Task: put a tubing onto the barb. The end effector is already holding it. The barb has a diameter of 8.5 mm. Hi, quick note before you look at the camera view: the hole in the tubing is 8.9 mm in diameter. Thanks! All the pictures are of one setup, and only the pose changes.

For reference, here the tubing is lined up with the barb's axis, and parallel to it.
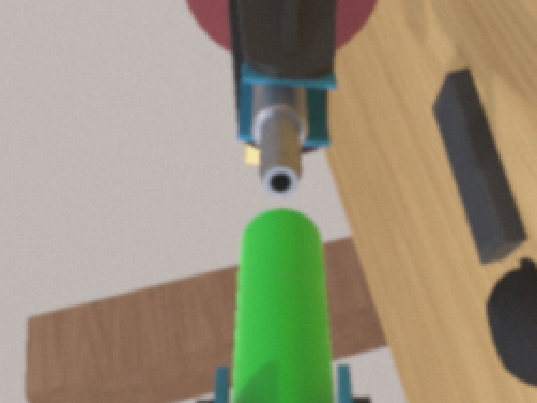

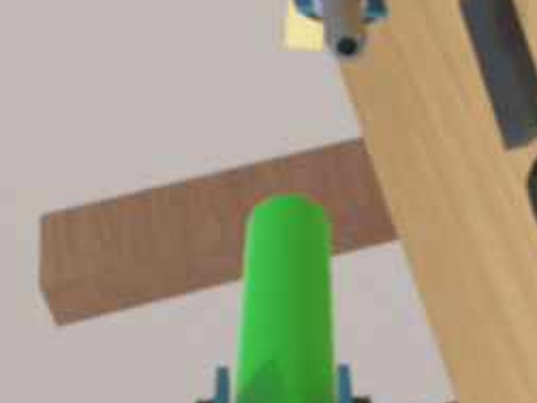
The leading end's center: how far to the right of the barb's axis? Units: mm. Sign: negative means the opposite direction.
-13.1

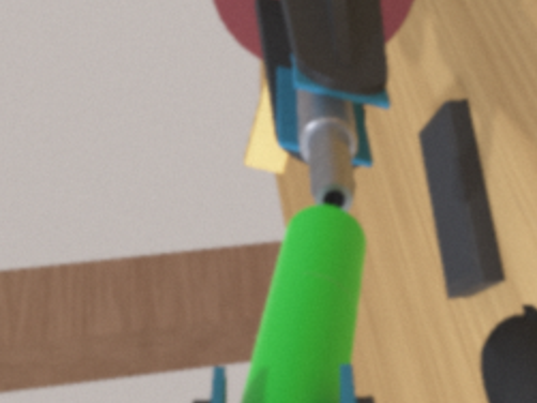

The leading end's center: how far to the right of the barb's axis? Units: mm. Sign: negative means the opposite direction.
-2.1

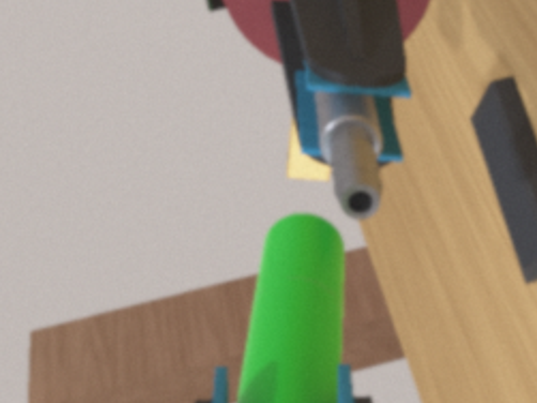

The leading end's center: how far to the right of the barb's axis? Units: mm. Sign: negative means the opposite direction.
-10.3

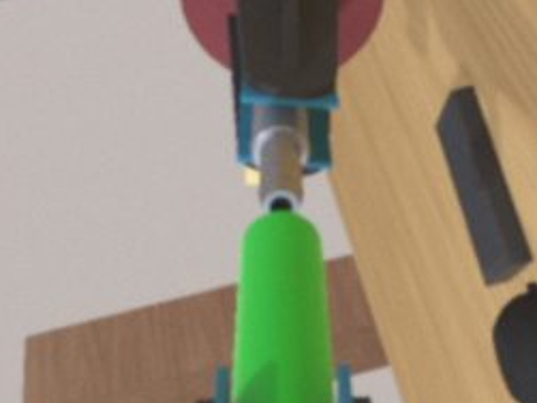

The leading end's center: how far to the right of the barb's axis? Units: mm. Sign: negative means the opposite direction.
-0.1

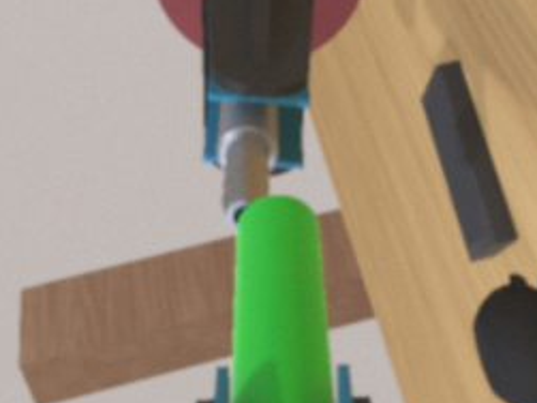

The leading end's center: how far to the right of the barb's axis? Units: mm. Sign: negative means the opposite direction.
5.6
